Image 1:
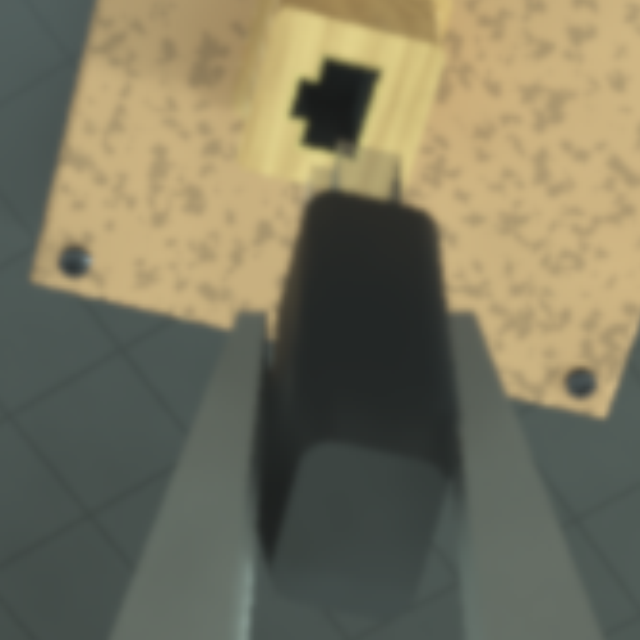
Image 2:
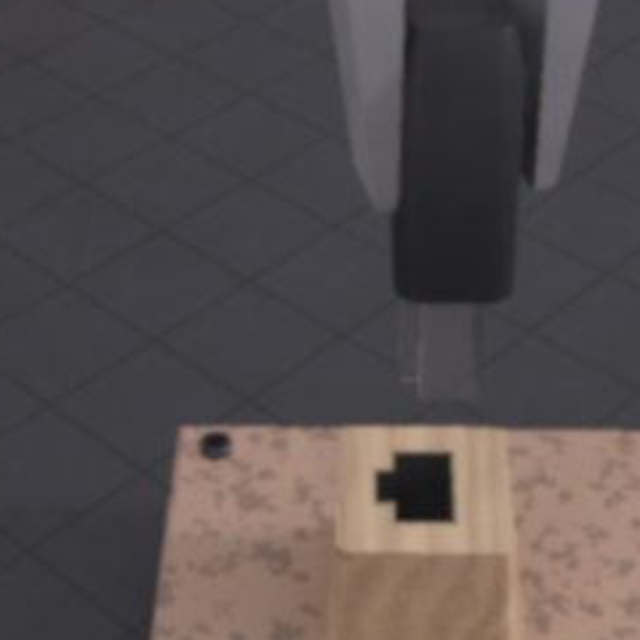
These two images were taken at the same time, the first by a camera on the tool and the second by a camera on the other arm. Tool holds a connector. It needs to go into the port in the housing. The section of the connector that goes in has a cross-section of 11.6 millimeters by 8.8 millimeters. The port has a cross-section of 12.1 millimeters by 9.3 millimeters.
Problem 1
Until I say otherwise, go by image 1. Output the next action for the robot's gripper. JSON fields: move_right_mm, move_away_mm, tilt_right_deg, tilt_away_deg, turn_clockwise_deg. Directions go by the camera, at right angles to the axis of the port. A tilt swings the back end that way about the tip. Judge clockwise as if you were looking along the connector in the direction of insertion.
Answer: {"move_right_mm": -2.0, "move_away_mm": -1.1, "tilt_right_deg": 0, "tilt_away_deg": 0, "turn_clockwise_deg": 1}
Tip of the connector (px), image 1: (356, 194)
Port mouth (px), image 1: (339, 108)
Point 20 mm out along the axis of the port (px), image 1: (337, 192)
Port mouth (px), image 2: (423, 487)
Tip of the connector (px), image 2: (446, 368)
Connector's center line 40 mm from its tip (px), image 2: (457, 69)
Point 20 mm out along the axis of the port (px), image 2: (427, 354)
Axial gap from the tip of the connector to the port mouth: 18 mm
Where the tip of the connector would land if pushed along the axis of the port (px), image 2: (442, 490)
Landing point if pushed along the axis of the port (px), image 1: (356, 117)
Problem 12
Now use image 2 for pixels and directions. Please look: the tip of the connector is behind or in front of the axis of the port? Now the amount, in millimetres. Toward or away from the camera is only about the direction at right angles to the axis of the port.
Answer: 0 mm
